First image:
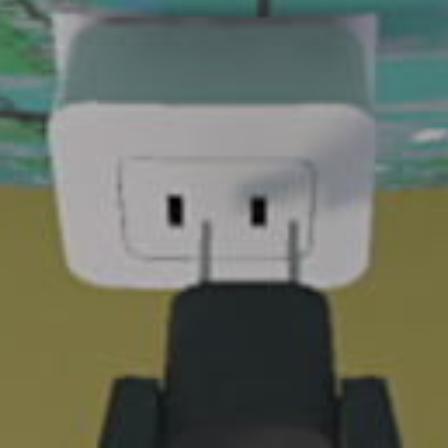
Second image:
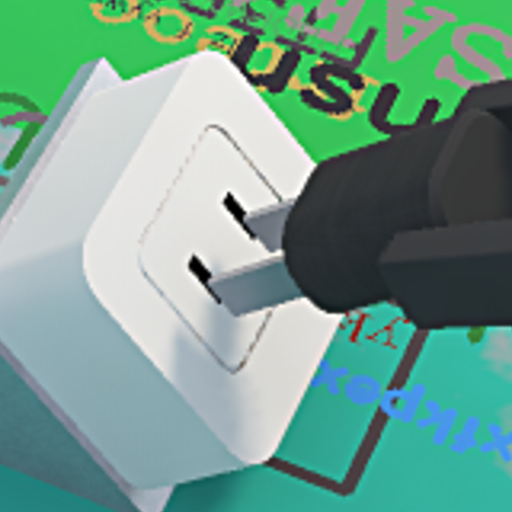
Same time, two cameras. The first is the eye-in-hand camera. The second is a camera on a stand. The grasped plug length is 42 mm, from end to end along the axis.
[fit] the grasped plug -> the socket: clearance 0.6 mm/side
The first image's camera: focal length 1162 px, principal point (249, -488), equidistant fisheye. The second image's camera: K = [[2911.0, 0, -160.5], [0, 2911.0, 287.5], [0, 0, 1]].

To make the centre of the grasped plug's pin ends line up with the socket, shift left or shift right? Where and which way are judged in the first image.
Left
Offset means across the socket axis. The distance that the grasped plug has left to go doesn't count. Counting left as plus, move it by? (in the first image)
5.0 mm
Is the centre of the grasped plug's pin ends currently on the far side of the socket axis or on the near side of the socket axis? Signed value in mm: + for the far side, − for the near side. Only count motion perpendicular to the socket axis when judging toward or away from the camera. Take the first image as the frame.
-0.5
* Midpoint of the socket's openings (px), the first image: (216, 211)
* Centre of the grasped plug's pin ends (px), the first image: (249, 232)
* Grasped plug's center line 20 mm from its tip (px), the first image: (249, 330)
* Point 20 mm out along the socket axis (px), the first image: (213, 306)
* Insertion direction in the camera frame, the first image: [0.00, -0.19, 0.98]
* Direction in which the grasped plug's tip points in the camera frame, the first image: [0.00, -0.19, 0.98]
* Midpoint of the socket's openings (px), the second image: (224, 247)
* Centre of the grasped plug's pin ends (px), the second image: (238, 265)
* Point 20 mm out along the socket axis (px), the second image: (335, 211)
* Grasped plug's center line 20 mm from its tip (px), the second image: (352, 229)
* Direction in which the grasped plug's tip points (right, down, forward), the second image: [-0.63, 0.22, 0.74]
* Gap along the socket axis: 5.0 mm
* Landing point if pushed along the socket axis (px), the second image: (211, 274)
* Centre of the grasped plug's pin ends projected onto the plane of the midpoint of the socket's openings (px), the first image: (249, 210)
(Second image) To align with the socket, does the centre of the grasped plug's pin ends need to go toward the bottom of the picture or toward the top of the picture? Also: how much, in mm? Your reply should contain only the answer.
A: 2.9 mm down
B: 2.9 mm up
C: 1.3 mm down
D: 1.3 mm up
B
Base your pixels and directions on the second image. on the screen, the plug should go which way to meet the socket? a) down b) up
b
